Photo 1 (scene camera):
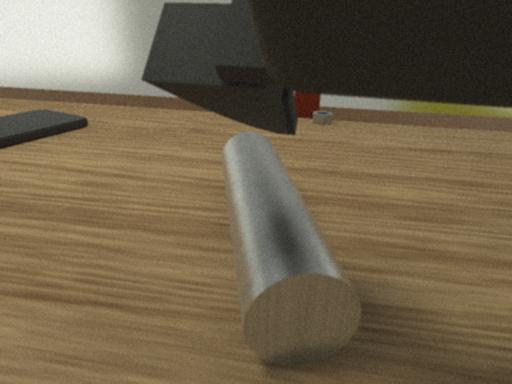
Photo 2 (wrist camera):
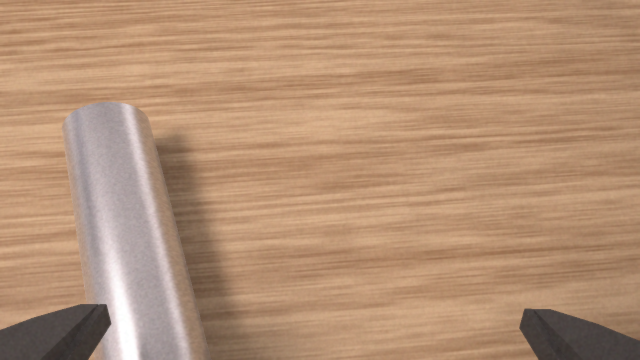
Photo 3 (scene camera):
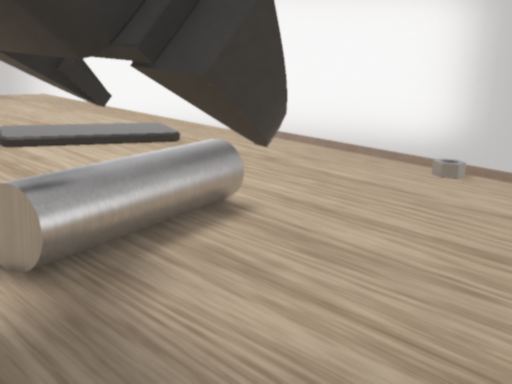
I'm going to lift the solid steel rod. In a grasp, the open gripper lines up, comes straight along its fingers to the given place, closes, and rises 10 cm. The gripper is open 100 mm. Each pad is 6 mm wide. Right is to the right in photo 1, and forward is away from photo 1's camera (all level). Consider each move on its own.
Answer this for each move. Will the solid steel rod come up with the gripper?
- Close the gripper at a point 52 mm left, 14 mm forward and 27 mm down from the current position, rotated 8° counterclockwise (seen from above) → No
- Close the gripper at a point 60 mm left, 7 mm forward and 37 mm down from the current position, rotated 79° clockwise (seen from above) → No
